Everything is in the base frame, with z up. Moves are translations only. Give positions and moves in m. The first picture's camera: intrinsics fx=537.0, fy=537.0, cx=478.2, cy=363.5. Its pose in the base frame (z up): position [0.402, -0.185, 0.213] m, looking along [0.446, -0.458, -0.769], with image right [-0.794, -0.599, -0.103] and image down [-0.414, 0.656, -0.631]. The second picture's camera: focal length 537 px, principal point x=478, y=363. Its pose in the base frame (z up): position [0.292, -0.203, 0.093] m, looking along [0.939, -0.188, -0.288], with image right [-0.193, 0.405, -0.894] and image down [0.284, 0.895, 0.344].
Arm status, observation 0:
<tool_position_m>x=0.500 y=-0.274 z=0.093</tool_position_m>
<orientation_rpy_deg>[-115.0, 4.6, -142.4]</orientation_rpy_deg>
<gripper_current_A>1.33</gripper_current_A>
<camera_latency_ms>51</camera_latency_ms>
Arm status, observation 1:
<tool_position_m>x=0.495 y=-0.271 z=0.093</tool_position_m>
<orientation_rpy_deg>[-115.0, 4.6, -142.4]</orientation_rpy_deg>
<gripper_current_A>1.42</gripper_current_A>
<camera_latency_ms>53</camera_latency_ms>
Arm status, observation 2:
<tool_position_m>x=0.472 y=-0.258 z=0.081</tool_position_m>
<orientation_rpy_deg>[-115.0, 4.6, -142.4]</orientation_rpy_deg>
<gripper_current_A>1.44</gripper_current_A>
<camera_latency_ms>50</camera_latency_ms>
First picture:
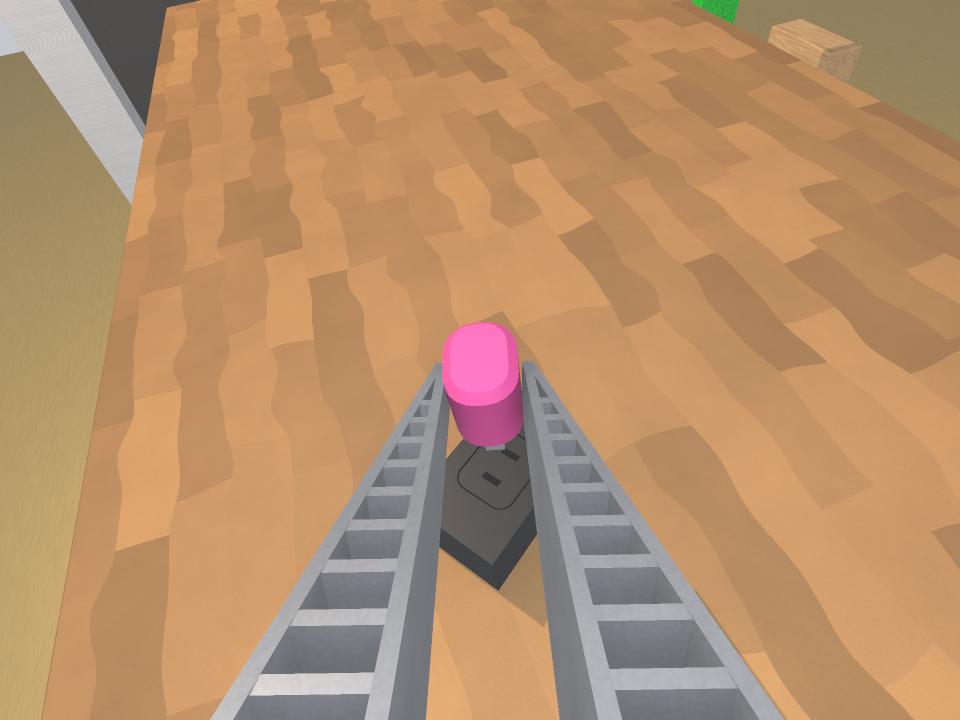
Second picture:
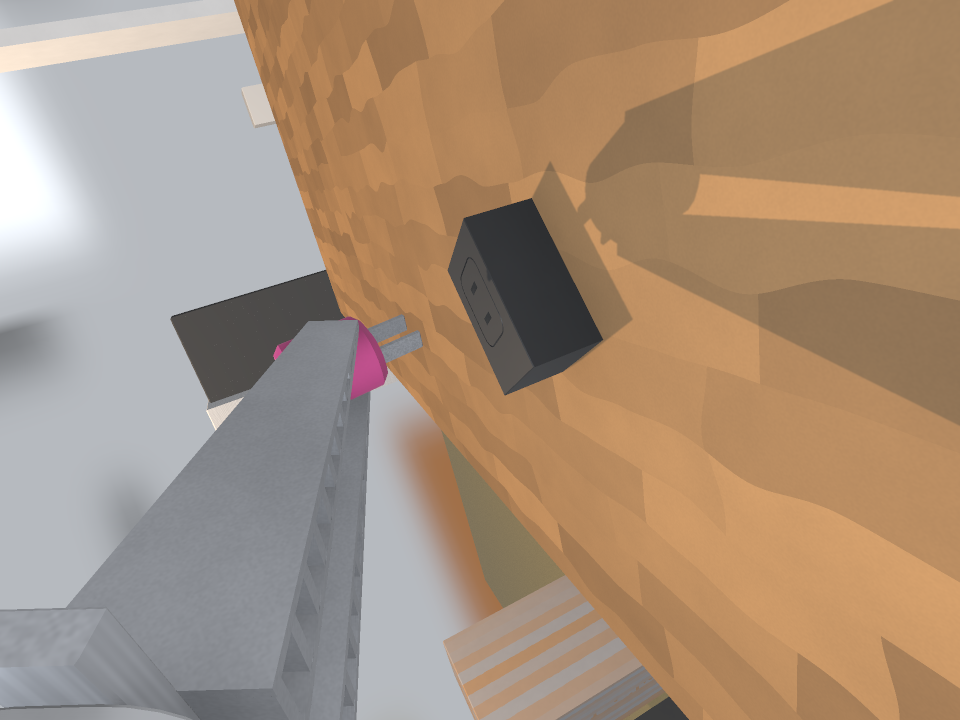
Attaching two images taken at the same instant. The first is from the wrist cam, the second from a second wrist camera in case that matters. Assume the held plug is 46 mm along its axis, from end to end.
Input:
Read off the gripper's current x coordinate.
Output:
0.472 m
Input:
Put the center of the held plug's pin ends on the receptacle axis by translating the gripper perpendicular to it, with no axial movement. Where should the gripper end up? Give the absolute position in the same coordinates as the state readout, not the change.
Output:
x=0.473 y=-0.259 z=0.081
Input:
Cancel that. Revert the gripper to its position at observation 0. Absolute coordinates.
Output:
x=0.500 y=-0.274 z=0.093
